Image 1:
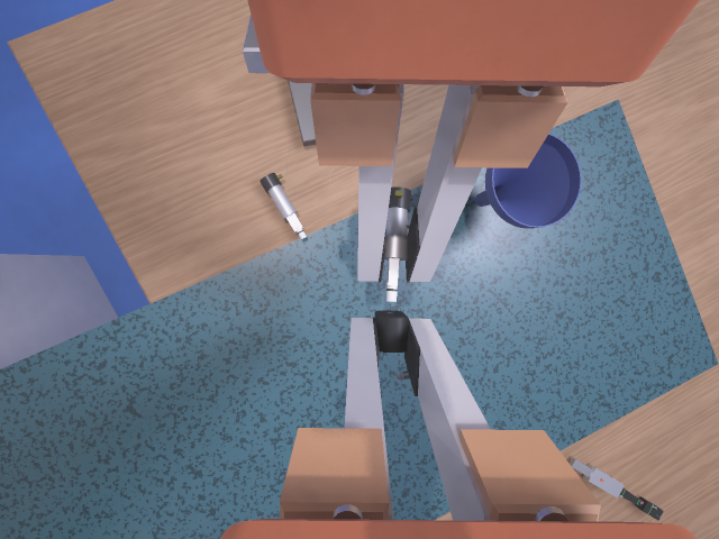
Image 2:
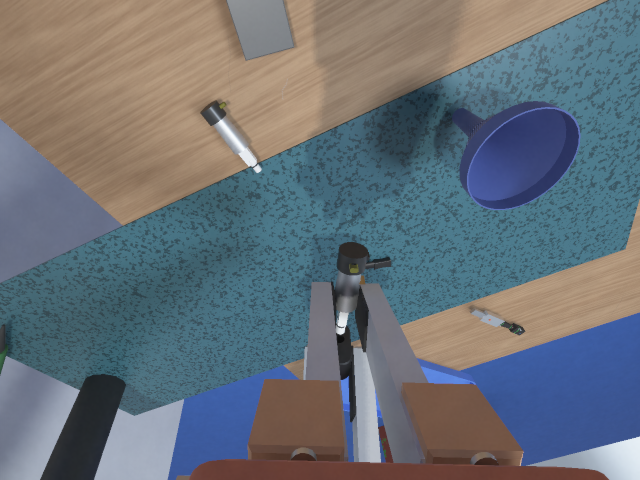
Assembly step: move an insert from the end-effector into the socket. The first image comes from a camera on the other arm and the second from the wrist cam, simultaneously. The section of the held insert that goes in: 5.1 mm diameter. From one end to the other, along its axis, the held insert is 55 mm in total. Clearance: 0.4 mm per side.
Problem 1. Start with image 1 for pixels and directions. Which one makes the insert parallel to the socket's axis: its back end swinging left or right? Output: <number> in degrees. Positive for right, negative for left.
-2
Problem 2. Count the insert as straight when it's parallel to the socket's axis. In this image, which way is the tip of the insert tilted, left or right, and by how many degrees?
Left, 2 degrees
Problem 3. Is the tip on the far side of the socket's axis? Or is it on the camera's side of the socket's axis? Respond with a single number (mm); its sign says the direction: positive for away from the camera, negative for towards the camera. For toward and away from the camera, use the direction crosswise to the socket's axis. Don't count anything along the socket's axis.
1.4
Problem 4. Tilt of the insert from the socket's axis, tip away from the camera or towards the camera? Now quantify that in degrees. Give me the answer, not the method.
Towards, 5°
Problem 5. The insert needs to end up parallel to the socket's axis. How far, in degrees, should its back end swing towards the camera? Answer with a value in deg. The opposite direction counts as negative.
5
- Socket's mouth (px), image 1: [391, 312]
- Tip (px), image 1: [391, 301]
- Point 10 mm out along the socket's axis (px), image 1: [391, 292]
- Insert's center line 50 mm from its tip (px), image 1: [396, 201]
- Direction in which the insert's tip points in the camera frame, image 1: [-0.06, 0.99, -0.09]
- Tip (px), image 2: [339, 330]
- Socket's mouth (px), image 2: [339, 338]
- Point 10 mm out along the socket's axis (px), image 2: [340, 327]
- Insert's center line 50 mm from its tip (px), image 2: [351, 259]
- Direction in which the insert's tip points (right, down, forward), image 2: [-0.08, 0.84, 0.54]
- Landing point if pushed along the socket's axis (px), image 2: [339, 336]
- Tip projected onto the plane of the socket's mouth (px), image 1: [391, 312]
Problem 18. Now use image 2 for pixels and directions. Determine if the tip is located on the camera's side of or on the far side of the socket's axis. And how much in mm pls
Far side, 1.4 mm
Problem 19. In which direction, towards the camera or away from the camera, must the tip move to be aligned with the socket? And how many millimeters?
Towards, 1.4 mm
